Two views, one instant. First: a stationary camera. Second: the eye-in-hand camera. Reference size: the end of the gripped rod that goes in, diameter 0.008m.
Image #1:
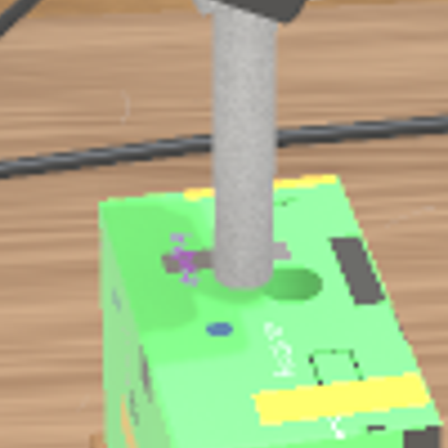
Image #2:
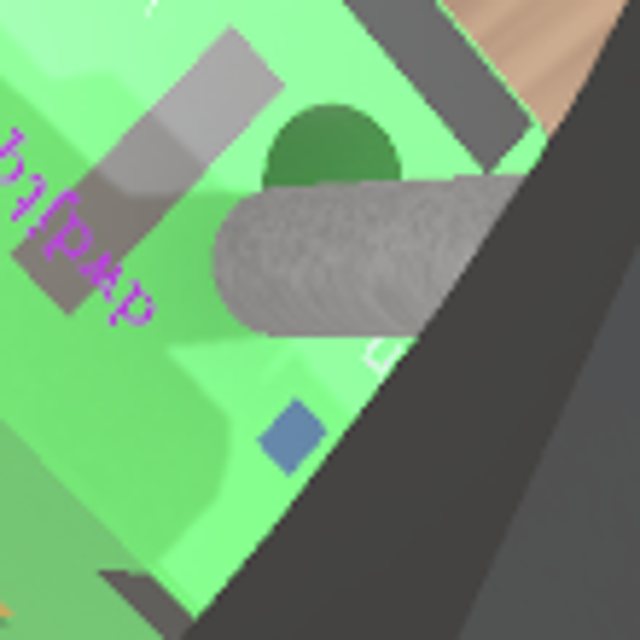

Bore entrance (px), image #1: (291, 284)
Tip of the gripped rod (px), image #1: (243, 272)
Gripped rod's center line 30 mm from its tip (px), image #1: (244, 84)
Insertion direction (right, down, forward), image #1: [0.01, 0.80, 0.60]
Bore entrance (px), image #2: (333, 181)
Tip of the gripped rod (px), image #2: (280, 262)
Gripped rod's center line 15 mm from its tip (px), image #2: (436, 256)
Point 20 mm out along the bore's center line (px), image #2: (544, 168)
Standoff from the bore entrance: 2.7 mm
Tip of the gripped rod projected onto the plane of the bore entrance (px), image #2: (253, 263)
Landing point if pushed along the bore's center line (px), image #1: (243, 288)

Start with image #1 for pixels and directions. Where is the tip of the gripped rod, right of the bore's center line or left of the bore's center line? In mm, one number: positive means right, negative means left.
-6.5

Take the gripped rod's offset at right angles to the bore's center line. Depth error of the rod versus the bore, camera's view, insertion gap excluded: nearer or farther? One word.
nearer

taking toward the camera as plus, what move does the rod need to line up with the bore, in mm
-1.2 mm

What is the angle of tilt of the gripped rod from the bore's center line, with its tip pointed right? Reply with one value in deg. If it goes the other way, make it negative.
0

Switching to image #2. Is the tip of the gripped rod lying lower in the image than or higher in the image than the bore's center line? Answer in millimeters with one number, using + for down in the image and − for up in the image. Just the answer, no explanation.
4.2
